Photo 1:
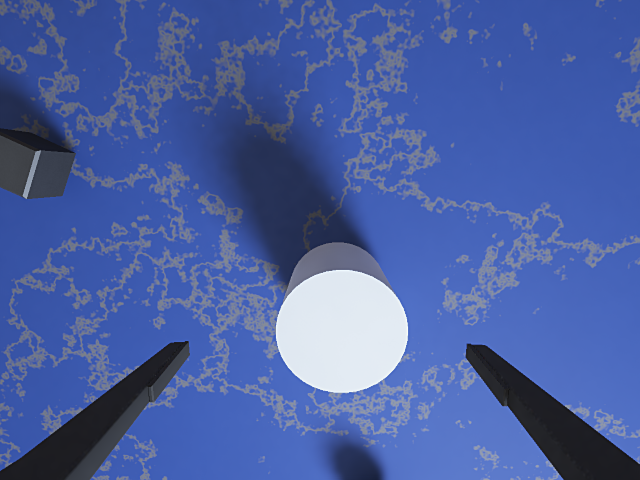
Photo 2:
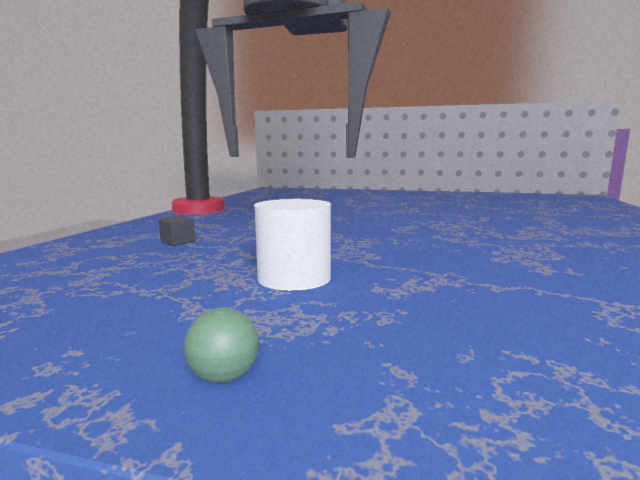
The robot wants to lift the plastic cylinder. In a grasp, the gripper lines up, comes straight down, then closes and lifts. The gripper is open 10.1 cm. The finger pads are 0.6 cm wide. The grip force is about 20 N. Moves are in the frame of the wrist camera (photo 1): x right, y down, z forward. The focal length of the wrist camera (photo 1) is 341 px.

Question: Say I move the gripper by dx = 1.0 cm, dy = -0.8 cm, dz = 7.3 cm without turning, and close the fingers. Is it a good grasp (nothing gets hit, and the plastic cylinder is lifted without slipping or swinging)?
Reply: Yes

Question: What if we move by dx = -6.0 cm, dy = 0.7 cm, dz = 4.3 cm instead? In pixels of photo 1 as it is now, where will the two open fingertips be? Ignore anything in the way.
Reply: (100, 335) and (305, 336)

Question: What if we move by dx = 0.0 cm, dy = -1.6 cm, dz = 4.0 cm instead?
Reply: (221, 289) and (430, 290)

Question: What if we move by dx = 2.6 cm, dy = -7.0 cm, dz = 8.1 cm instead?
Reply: (284, 190) and (451, 189)

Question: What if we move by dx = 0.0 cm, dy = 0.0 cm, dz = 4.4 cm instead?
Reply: (223, 320) and (427, 321)
